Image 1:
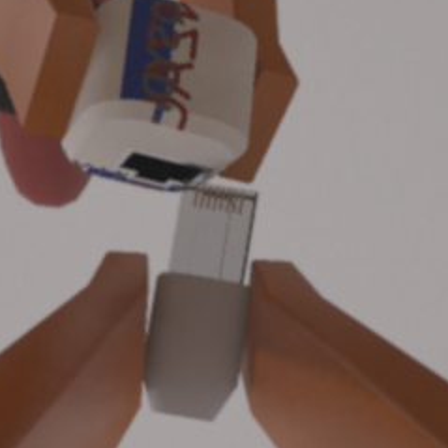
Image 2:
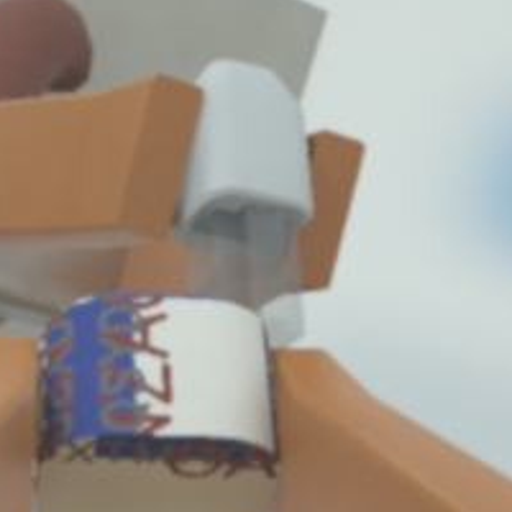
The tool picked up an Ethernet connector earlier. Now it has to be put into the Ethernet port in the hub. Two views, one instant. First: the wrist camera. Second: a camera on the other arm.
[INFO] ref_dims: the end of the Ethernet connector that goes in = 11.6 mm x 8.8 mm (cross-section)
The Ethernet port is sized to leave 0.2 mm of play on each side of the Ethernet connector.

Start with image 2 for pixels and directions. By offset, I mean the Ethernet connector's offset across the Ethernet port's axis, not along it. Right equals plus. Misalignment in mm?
8 mm
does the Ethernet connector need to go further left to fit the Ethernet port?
yes
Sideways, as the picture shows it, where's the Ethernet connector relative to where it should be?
Too far right
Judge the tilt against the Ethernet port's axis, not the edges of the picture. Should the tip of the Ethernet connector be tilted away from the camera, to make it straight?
No
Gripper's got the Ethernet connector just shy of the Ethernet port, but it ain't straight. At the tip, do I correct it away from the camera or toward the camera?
Toward
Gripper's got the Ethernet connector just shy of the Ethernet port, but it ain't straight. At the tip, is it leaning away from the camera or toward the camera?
Away
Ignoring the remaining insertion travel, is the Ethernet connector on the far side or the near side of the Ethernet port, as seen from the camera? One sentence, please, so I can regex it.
It is on the far side.
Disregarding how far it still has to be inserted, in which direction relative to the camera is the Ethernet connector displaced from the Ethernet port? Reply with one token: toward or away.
away
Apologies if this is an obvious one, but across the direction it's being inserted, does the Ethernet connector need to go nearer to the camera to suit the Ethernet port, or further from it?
nearer
